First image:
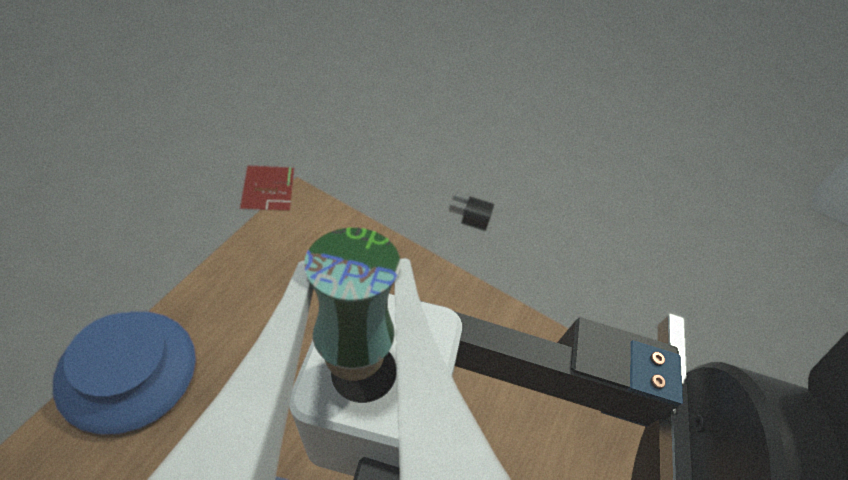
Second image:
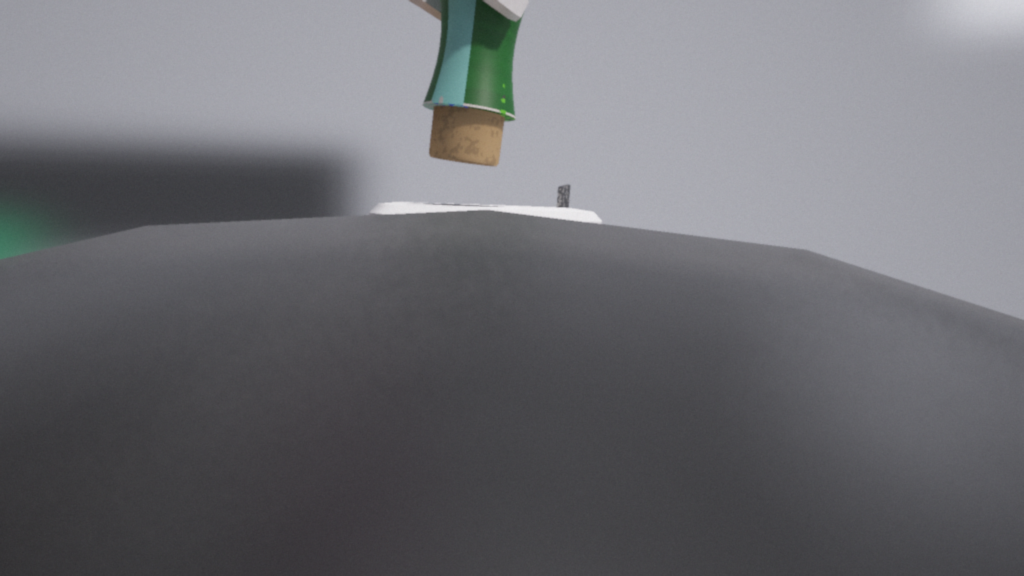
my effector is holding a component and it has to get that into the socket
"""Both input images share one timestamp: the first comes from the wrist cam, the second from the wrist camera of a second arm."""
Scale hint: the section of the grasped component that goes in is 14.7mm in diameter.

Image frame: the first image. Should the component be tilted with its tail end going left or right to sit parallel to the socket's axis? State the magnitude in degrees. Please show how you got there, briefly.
Tip at (354, 355)
30 mm back along its center line: (353, 278)
If it were straight, that would be at (346, 288)
The difference has a component of 7.2 px right
At about 4.88 px/mm, that's 7.2 / 4.88 = 1.5 mm
Its tail end leans asin(1.5 / 30) = 3° that way, so its tip points left
Final answer: left, 3°

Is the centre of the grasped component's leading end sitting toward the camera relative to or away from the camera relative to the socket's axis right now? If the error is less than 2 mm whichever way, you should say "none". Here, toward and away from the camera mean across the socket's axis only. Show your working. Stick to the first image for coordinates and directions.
The first image: tip at (354, 355), socket at (364, 371)
The second image: tip at (463, 161), socket at (464, 205)
Let g be the gap along the axis, d the offset away from the first image's camera, and s the offset to the right in the first image
s ≈ -2.1 mm
In the first image it looks 4.1 mm out along the axis: 0.42 g + 0.91 d + 0.01 s = 4.1
In the second image it looks 9.0 mm out along the axis: 1.0 g + 0.01 d - 0.02 s = 9.0
Solving: g = 9.0 mm, d = 0.4 mm
Final answer: none

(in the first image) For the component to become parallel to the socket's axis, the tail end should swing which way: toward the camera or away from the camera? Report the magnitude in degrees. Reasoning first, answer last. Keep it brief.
Tip at (354, 355)
30 mm back along its center line: (353, 278)
If it were straight, that would be at (346, 288)
The difference has a component of 10.2 px away from the camera
At about 4.02 px/mm, that's 10.2 / 4.02 = 2.5 mm
Its tail end leans asin(2.5 / 30) = 5° that way, so its tip points toward the camera
Final answer: toward, 5°

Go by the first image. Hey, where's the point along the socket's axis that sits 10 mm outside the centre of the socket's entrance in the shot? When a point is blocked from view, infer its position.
(362, 353)

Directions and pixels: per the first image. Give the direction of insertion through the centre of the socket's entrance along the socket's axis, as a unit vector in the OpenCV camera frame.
[-0.05, 0.62, 0.79]

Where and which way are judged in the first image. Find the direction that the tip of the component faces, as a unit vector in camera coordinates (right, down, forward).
[-0.08, 0.68, 0.72]

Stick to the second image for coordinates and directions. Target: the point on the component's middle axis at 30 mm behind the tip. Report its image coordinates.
(481, 8)

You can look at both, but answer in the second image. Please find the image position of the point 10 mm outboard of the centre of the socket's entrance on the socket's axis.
(465, 155)

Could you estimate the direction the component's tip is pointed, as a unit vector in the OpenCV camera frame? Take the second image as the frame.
[-0.14, 0.98, 0.17]

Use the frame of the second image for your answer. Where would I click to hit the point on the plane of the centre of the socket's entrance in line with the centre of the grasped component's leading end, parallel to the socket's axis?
(462, 205)

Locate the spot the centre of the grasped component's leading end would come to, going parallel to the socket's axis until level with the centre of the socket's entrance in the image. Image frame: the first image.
(356, 371)
